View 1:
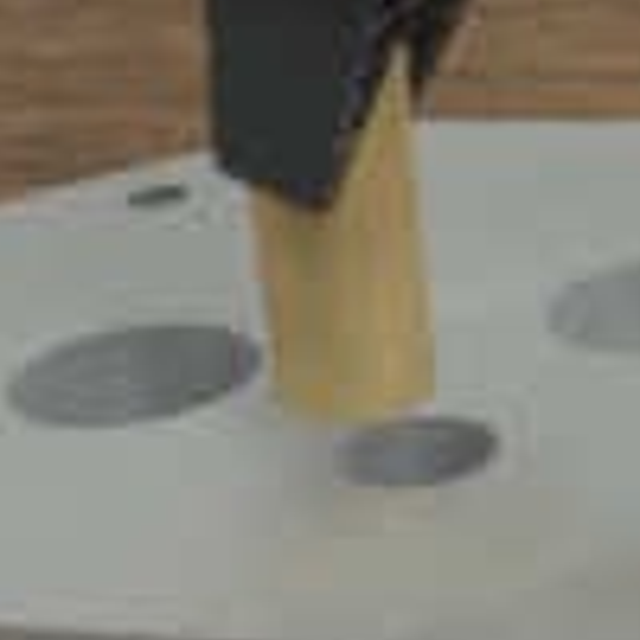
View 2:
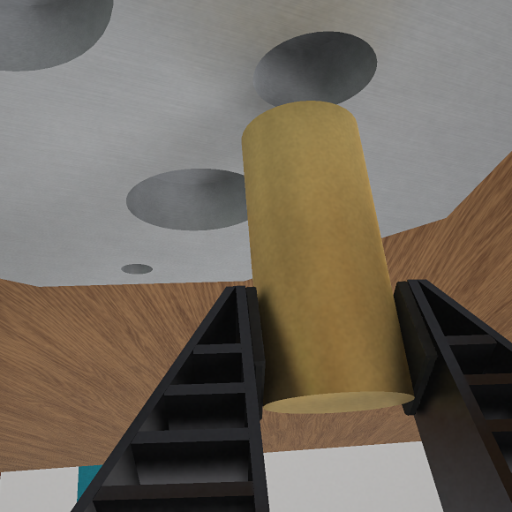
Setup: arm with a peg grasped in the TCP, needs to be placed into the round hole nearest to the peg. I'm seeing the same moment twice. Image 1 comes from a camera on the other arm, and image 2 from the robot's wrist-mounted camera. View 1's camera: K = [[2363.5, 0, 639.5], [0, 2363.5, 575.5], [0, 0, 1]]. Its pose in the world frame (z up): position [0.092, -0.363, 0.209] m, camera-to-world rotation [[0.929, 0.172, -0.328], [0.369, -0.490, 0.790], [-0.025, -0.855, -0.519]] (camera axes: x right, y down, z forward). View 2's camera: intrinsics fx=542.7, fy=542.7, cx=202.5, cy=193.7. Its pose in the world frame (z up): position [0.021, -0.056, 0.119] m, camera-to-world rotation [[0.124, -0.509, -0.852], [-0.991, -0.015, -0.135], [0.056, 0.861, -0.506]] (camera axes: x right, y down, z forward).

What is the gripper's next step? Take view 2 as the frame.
Tilt the peg's back end 2.0° away from the camera, pivoting on its tip. Shift the peg 4.7 mm right and 8.3 mm towards the camera. Then slide it straight in.
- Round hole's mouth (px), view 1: (417, 451)
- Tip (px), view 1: (356, 389)
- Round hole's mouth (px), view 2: (314, 75)
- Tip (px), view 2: (298, 137)
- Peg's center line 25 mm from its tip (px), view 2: (314, 249)
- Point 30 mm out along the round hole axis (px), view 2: (335, 212)
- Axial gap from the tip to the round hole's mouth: 8.5 mm
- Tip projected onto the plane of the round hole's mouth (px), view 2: (294, 103)
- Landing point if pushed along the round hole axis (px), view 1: (364, 441)
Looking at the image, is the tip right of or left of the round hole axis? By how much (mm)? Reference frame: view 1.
Left, 7.4 mm
